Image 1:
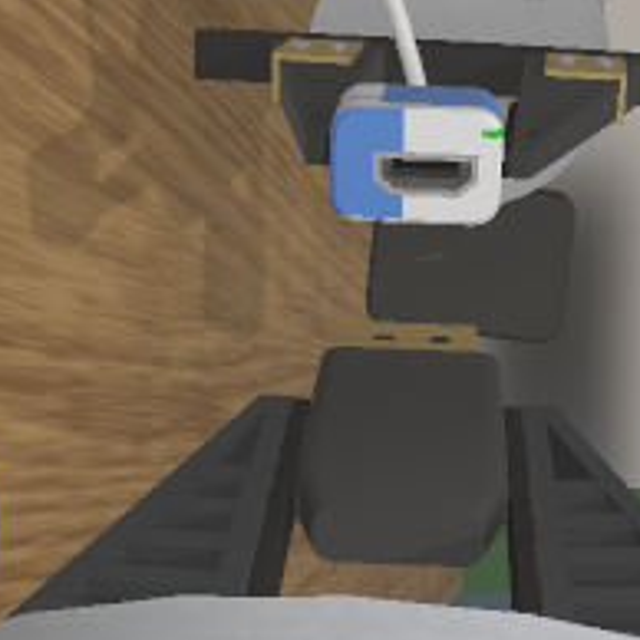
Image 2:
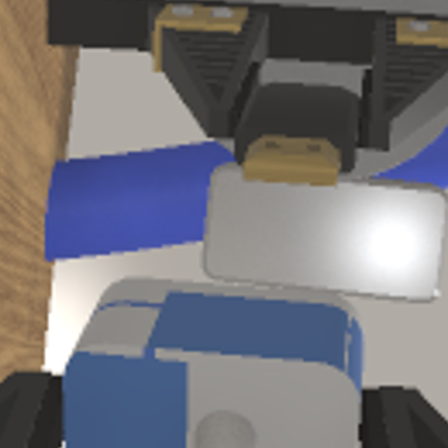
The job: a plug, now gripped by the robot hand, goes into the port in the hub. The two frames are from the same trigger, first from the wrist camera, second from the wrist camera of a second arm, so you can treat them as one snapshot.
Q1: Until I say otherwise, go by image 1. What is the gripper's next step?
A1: It's lined up and straight, so guide it straight in.
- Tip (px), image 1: (412, 340)
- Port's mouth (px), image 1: (425, 174)
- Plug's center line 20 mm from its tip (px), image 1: (406, 429)
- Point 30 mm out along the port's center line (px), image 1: (420, 243)
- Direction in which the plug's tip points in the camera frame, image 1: [-0.01, -0.30, 0.96]
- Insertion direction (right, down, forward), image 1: [-0.01, -0.30, 0.96]
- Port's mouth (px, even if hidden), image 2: (245, 357)
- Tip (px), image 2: (290, 169)
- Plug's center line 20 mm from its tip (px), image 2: (299, 129)
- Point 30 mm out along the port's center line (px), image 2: (271, 247)
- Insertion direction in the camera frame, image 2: [-0.10, 0.30, -0.95]
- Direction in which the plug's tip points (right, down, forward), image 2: [-0.10, 0.30, -0.95]
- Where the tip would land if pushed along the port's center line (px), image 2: (245, 357)
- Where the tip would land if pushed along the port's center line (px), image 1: (425, 174)
